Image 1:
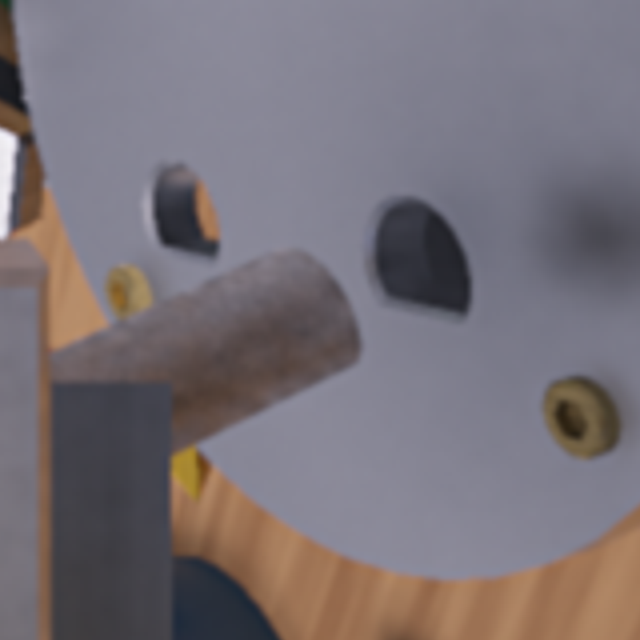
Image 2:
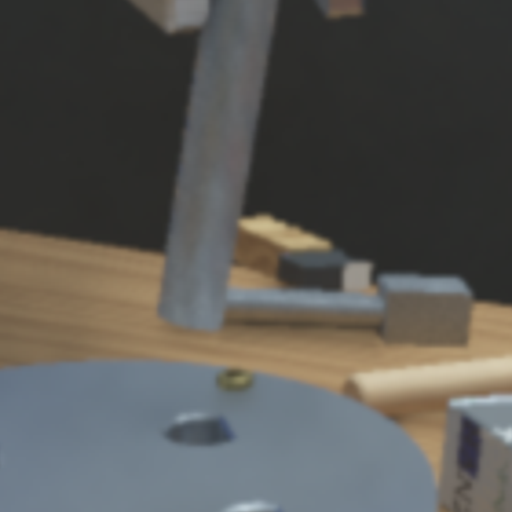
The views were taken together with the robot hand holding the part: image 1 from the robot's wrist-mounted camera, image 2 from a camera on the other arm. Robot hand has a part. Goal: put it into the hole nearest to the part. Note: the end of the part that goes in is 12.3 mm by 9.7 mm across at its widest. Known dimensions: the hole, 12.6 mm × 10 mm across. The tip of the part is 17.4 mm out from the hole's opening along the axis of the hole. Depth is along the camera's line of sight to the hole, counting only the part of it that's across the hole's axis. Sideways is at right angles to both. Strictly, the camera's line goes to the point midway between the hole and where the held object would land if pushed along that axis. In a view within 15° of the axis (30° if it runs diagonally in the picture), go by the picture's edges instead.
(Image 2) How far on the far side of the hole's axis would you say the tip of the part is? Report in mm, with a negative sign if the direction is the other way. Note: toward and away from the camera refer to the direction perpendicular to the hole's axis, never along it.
5

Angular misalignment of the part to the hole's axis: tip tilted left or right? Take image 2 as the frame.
Left

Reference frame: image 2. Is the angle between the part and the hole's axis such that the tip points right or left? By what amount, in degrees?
Left, 10°

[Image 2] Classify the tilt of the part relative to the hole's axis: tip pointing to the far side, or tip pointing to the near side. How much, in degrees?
Near side, 2°

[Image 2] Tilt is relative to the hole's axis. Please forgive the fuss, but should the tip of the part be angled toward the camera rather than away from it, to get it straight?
No

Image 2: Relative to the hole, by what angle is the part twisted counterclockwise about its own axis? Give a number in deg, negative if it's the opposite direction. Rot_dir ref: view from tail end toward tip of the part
-3
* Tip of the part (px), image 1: (310, 313)
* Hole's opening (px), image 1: (415, 269)
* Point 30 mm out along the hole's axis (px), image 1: (157, 328)
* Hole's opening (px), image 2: (203, 429)
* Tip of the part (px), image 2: (194, 318)
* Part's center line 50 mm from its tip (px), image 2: (245, 9)
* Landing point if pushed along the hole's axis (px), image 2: (197, 417)
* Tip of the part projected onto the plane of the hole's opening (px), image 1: (458, 278)
